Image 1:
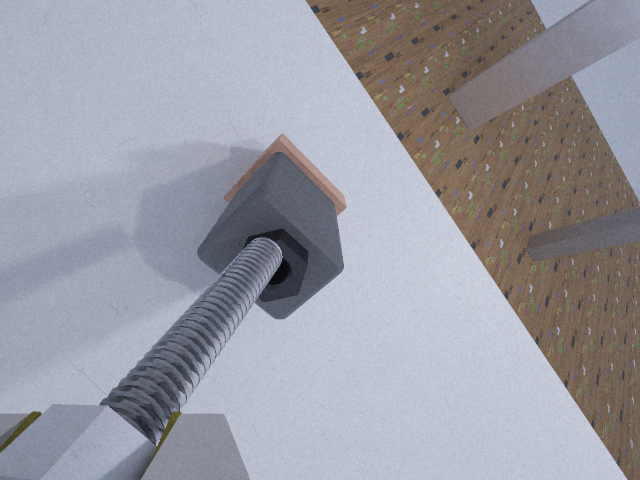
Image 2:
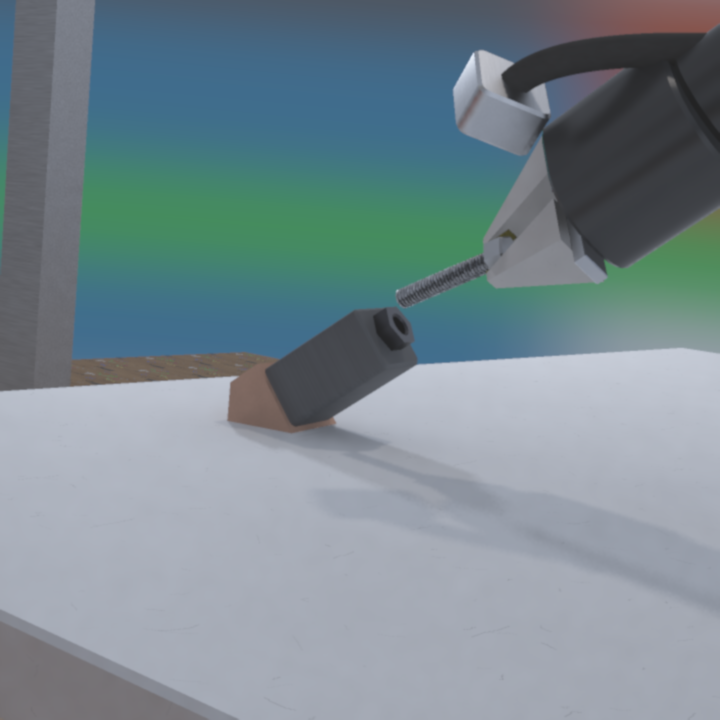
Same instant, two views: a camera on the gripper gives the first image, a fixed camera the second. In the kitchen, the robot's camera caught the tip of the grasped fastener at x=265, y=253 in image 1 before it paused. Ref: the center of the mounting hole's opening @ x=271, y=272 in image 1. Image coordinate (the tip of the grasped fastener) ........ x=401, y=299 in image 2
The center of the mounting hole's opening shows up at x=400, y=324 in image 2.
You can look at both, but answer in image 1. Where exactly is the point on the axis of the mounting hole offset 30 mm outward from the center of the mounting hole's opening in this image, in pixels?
x=256, y=337
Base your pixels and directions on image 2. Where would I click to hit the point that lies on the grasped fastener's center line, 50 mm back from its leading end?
x=484, y=263
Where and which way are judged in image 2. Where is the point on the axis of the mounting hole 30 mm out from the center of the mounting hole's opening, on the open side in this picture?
x=448, y=293
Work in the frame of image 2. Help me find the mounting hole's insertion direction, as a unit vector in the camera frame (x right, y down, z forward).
[-0.75, 0.48, 0.45]
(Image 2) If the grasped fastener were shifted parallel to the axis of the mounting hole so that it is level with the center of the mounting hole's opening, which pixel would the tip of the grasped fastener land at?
x=385, y=310
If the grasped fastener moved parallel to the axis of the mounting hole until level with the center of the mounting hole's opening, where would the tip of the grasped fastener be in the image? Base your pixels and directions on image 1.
x=270, y=237
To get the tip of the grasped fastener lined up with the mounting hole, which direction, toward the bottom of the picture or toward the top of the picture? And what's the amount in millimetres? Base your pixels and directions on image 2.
Down, 10.0 mm
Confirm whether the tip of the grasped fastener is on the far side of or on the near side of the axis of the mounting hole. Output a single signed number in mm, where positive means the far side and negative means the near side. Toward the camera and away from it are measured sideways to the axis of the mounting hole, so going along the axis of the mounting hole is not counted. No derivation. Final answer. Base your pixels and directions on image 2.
-6.3
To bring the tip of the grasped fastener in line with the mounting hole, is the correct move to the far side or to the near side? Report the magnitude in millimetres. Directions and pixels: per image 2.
Far side, 6.3 mm
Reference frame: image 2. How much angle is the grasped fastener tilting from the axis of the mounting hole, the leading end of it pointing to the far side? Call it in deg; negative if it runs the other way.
11.1
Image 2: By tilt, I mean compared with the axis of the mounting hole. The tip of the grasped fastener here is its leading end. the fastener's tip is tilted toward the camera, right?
no
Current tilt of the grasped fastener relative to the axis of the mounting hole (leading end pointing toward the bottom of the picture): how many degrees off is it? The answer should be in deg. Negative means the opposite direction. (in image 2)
-8.3
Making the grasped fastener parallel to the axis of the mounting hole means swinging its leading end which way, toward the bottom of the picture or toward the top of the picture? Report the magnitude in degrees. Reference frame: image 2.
Down, 8.3°
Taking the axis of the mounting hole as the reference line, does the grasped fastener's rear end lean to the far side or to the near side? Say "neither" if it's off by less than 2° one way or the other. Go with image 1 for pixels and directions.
Far side
